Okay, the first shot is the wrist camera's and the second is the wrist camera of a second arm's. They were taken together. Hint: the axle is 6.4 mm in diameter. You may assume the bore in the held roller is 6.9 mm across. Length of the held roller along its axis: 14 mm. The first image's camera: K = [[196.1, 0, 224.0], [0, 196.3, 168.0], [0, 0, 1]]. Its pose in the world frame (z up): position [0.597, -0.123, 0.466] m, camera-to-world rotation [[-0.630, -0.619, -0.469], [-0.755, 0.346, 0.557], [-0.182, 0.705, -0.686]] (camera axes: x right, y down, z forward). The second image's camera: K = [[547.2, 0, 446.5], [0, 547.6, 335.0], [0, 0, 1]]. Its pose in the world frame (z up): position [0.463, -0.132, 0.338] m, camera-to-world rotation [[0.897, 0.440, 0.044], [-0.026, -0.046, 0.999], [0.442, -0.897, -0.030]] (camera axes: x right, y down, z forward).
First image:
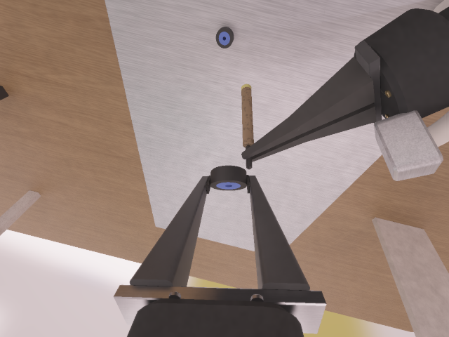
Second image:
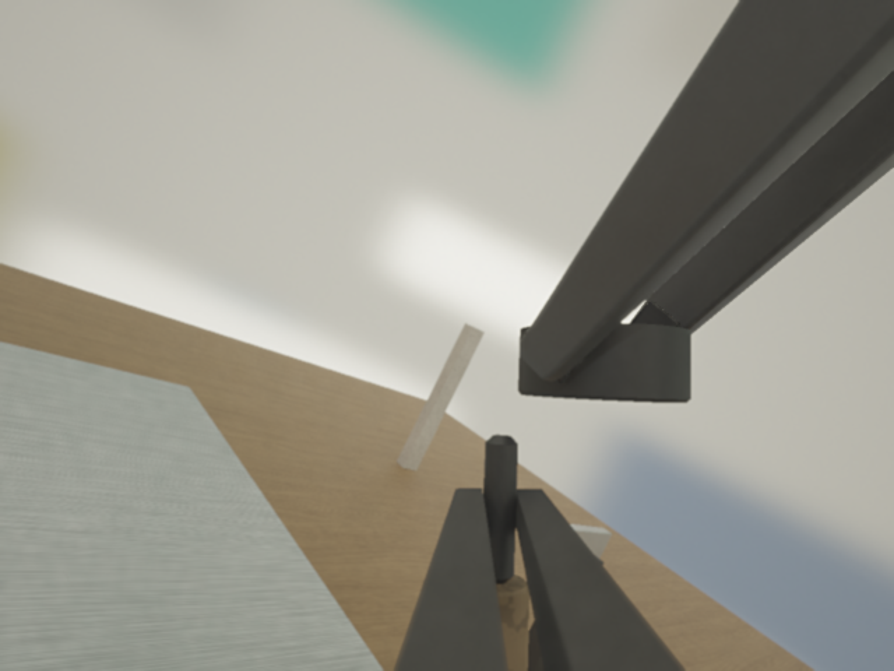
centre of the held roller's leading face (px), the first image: (228, 171)
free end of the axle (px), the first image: (249, 168)
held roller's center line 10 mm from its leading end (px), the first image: (228, 181)
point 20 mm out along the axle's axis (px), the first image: (249, 187)
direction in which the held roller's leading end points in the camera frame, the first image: [0.01, -0.93, 0.37]
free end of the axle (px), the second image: (501, 435)
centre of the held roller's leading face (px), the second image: (600, 398)
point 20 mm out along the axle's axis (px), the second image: (505, 331)
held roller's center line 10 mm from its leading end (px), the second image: (601, 351)
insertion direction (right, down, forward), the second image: [-0.04, 1.00, -0.08]
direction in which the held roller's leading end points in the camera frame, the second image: [-0.04, 1.00, -0.08]
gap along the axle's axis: 8 mm
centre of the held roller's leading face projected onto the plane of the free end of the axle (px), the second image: (599, 434)
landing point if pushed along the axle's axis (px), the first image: (228, 164)
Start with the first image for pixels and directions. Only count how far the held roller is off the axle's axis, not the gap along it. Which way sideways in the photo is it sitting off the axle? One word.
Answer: left
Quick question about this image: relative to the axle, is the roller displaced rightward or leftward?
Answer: It's displaced leftward.
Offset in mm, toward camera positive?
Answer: 12 mm
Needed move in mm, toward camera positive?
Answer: -12 mm
